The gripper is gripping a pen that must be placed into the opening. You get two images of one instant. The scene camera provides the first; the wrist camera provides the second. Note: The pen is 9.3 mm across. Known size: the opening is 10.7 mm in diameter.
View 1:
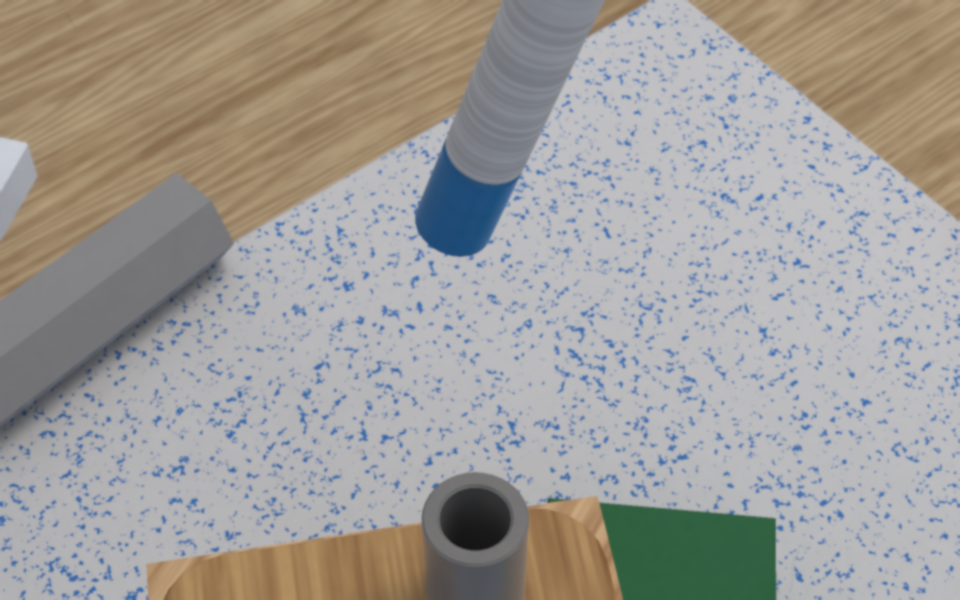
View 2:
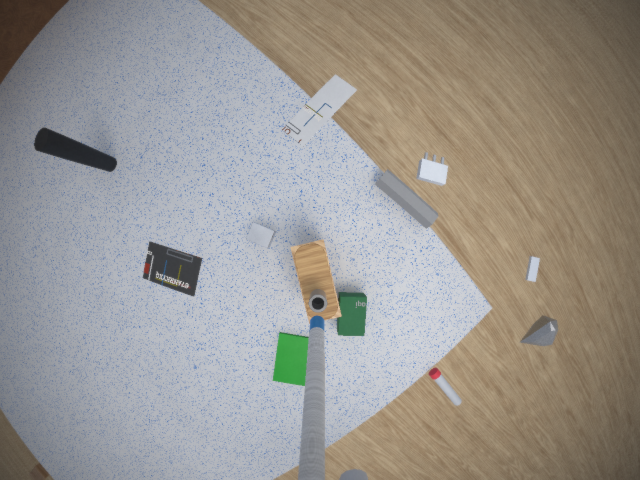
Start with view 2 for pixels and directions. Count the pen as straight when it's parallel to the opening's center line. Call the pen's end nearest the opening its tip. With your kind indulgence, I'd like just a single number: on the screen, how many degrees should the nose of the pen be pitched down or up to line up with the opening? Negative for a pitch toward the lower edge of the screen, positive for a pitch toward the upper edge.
-16°

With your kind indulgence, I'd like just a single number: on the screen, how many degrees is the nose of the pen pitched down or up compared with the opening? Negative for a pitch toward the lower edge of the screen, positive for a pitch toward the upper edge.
+16°

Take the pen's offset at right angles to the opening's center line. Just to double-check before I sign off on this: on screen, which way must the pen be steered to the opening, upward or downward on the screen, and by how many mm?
Downward, 2.9 mm

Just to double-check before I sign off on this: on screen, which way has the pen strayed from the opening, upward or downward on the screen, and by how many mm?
Upward, 2.9 mm
